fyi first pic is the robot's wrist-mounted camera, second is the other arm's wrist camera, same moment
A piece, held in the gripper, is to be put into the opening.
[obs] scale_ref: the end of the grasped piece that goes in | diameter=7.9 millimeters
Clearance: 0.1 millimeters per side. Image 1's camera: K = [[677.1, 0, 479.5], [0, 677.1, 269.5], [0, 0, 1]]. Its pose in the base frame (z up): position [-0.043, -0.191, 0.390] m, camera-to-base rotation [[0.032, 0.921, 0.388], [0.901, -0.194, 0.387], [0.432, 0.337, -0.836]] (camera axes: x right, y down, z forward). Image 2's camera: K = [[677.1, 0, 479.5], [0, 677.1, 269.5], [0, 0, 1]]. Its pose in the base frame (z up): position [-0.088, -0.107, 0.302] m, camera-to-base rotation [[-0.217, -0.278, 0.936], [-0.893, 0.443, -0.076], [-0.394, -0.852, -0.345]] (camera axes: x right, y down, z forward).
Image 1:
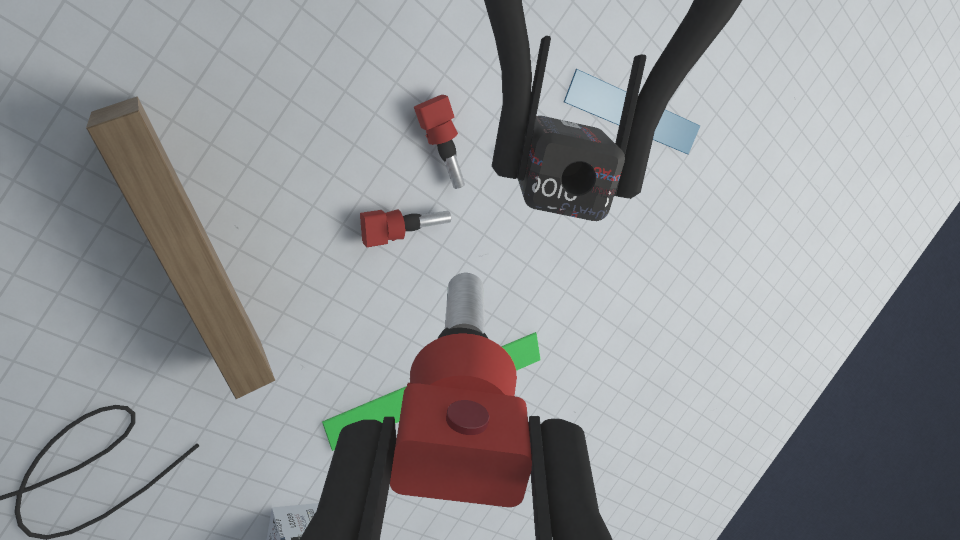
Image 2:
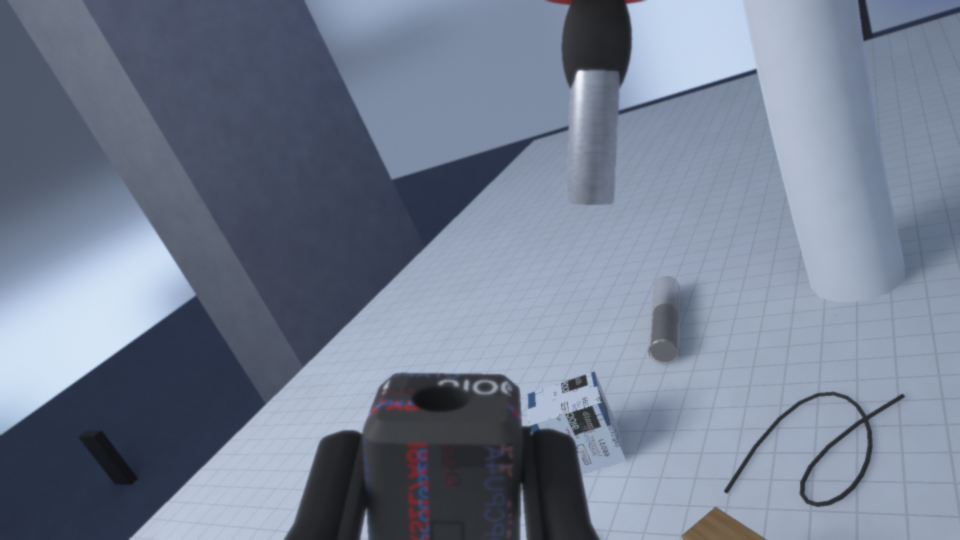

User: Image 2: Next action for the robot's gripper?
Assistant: Tilt the piece's tail end 5.2° nearer to the camera, pivoting on its leading end. Shift the piece 22.6 mm to the left and 24.1 mm nearer to the camera. Then guide it straight in.
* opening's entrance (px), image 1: [578, 178]
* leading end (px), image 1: [465, 287]
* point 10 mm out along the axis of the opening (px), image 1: [585, 190]
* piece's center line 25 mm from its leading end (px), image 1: [464, 353]
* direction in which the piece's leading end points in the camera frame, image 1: [-0.01, -0.47, 0.89]
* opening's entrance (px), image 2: [441, 397]
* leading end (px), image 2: [590, 202]
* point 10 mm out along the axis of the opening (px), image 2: [439, 333]
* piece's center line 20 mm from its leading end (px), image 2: [595, 79]
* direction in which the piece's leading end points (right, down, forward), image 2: [-0.01, 0.98, 0.20]
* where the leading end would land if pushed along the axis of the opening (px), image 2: [583, 338]
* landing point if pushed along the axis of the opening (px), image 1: [464, 247]
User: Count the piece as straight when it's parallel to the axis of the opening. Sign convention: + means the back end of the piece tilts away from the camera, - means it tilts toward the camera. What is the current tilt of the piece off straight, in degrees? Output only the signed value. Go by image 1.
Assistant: +4.3
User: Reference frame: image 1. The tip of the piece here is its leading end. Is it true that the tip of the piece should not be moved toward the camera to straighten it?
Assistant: Yes
